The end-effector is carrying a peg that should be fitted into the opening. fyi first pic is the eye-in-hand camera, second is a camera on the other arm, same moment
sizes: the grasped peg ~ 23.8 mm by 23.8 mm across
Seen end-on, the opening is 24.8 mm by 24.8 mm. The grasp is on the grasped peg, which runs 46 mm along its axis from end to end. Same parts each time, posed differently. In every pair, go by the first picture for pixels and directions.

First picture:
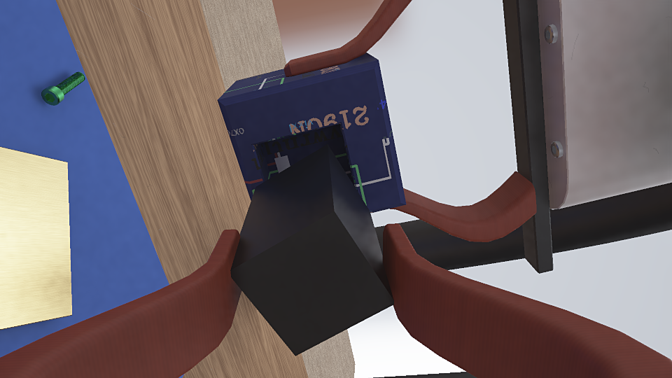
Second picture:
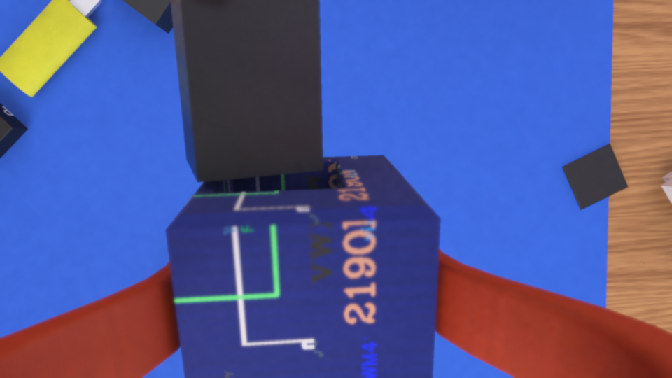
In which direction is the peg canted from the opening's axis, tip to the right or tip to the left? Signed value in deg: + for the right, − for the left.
1.3
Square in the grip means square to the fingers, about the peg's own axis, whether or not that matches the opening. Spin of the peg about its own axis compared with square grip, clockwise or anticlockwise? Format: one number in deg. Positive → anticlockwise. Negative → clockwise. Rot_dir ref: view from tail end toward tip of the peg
30.5

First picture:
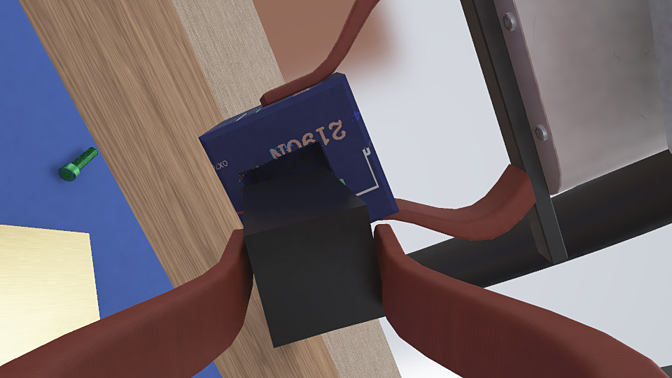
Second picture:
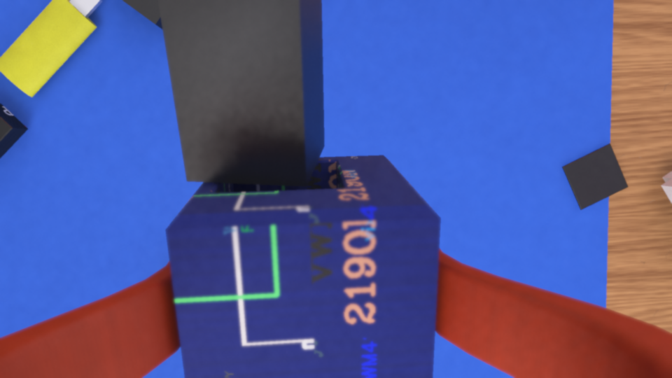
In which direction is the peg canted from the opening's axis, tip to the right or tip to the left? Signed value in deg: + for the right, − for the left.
-7.6
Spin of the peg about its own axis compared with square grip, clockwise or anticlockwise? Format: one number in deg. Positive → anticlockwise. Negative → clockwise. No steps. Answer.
10.6

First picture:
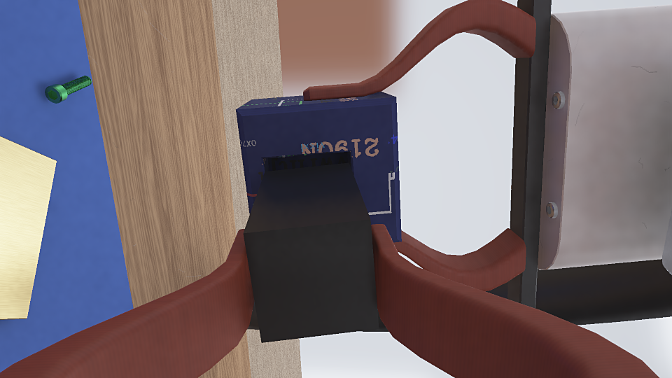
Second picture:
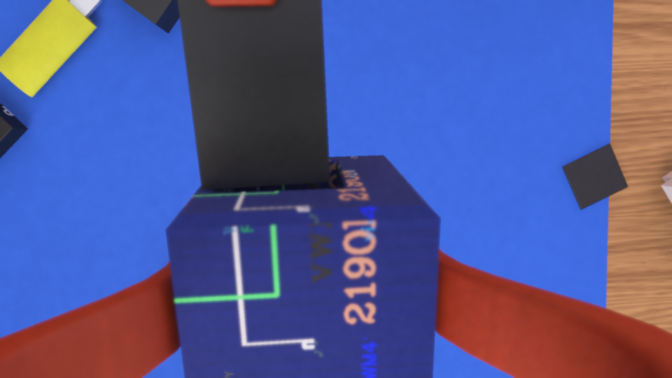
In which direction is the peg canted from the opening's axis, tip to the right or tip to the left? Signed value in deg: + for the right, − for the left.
0.0
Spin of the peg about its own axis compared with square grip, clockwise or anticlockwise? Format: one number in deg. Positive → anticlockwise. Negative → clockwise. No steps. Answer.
4.5

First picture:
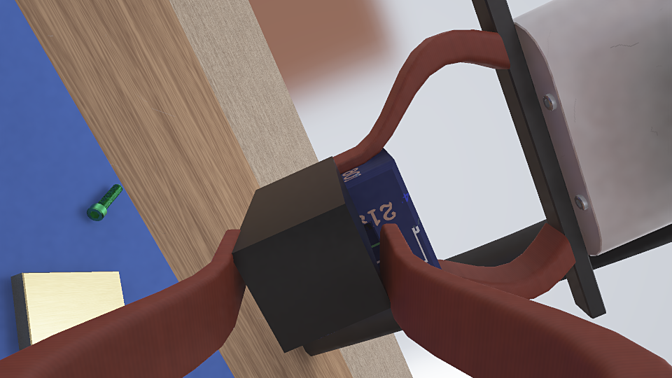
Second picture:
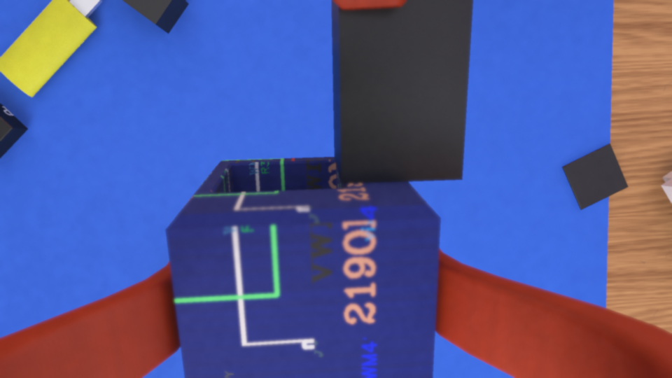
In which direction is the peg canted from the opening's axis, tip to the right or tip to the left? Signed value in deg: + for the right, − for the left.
0.1
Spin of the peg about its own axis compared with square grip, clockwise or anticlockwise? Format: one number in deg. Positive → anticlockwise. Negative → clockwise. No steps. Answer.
22.9
